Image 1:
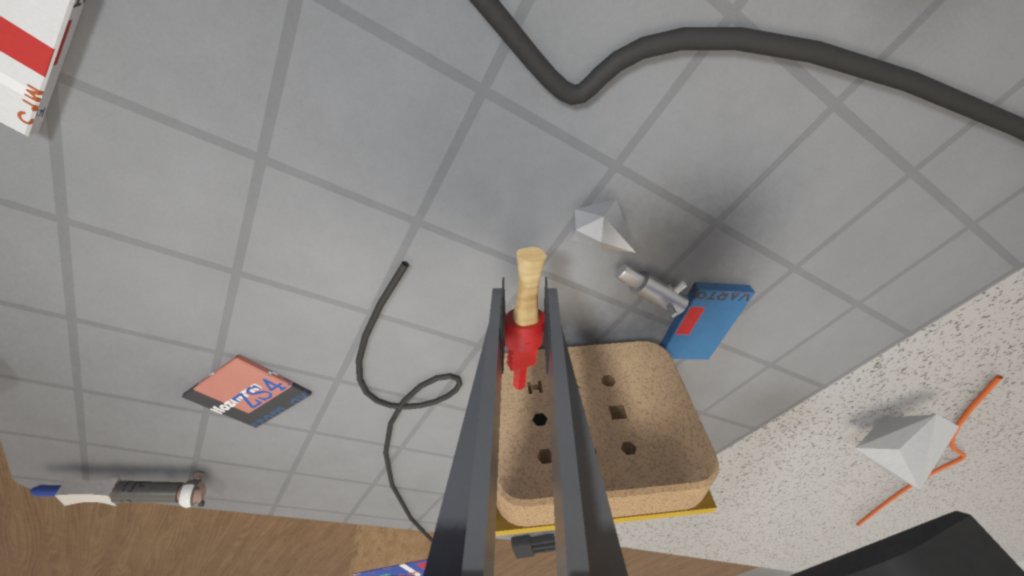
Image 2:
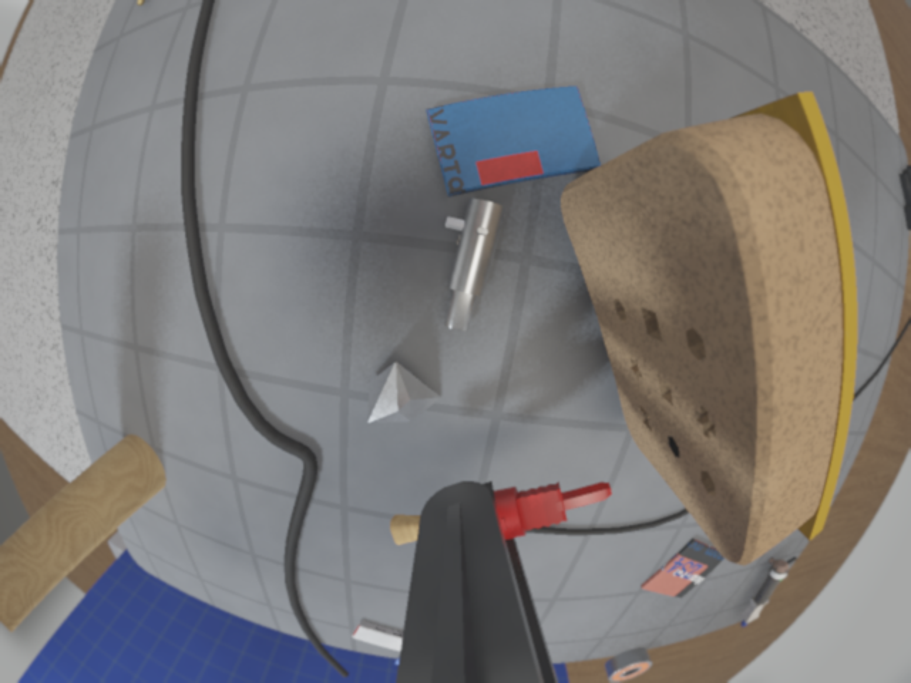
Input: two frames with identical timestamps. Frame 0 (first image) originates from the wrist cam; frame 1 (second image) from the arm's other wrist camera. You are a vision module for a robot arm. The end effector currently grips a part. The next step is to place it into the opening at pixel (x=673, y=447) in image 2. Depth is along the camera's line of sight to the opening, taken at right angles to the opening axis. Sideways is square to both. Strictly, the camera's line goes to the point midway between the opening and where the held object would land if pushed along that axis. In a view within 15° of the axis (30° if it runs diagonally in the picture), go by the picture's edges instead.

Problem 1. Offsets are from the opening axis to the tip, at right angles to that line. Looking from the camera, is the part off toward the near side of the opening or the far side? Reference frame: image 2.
Far side
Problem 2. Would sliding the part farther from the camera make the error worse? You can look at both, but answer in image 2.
Yes
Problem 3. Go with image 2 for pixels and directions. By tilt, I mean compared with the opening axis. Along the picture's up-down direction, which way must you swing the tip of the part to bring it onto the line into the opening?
Upward
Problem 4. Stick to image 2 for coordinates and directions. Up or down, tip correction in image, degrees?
Up 8°
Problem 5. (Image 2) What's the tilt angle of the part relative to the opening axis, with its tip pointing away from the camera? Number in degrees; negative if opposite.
-1
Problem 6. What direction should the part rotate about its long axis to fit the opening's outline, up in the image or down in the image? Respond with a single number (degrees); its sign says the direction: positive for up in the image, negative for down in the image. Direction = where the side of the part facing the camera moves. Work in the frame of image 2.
-17
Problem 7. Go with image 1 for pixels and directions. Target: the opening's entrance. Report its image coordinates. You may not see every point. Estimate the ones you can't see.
(539, 419)
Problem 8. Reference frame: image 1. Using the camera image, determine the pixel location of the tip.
(518, 386)
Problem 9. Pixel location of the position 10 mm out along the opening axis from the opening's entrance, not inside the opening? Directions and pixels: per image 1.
(540, 405)
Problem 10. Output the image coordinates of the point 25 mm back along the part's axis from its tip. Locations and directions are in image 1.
(523, 337)
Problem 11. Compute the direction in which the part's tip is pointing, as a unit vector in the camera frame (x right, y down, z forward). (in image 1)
[-0.06, 0.81, 0.59]
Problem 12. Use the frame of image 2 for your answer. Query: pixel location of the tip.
(610, 488)
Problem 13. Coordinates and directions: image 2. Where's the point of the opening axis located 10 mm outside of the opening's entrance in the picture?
(637, 465)
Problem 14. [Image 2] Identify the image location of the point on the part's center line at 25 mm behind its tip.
(514, 512)
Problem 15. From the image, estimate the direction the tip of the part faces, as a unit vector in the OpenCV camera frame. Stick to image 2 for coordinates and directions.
[0.94, -0.27, -0.19]
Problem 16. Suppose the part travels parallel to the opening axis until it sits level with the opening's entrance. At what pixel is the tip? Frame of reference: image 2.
(668, 461)
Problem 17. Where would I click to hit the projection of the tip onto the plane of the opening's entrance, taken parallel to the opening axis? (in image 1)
(519, 411)
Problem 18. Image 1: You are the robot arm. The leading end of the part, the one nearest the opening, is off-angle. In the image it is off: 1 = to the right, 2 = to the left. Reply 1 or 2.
2
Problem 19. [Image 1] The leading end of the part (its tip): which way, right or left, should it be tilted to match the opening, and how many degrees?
Right, 4°
